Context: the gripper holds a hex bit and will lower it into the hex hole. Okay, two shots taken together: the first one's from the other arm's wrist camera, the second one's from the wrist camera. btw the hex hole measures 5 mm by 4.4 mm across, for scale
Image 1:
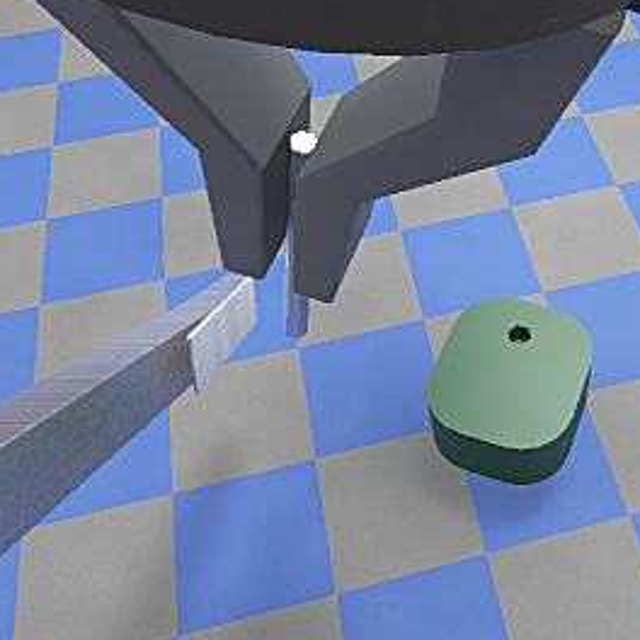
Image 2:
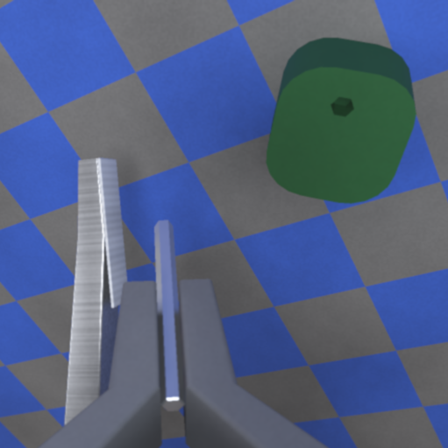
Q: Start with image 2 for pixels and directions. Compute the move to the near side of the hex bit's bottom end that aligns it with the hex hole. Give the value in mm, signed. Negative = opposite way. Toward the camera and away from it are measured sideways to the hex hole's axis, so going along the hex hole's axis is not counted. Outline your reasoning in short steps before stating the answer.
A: Image 2: tip at (163, 225), hex hole at (342, 106)
Image 1: tip at (295, 329), hex hole at (519, 334)
Let g be the gap along the axis, d the offset away from image 2's camera, and s the offset to the right in image 2
s ≈ -32.5 mm
In image 2 it looks 25.2 mm out along the axis: 0.47 g + 0.86 d + 0.21 s = 25.2
In image 1 it looks 0.8 mm out along the axis: 0.58 g - 0.77 d - 0.26 s = 0.8
Solving: g = 21.0 mm, d = 25.8 mm
Final answer: 25.8

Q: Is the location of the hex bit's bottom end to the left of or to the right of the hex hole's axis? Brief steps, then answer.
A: Tip at (163, 225), hex hole at (342, 106)
Gap along the axis ≈ 20.9 mm
Pushed straight in, it lands at (182, 173)
Its miss has a component of 141.7 px left
Scale that way ≈ 4.36 px/mm
Offset = 141.7 / 4.36 = 32.5 mm
Final answer: left

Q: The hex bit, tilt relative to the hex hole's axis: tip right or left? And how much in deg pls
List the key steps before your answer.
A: Tip at (163, 225)
30 mm back along its center line: (168, 327)
If it were straight, that would be at (128, 323)
The difference has a component of 39.8 px right
At about 5.29 px/mm, that's 39.8 / 5.29 = 7.5 mm
Its rear end leans asin(7.5 / 30) = 14° that way, so its tip points left
Final answer: left, 14°
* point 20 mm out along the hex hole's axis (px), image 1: (519, 272)
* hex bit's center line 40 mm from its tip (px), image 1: (302, 179)
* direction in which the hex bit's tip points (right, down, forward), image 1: [-0.22, 0.53, 0.82]
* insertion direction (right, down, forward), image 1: [0.02, 0.60, 0.80]
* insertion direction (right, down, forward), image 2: [0.23, -0.63, 0.74]
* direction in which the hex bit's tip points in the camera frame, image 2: [-0.02, -0.65, 0.76]
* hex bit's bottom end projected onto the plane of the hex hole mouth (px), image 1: (318, 392)
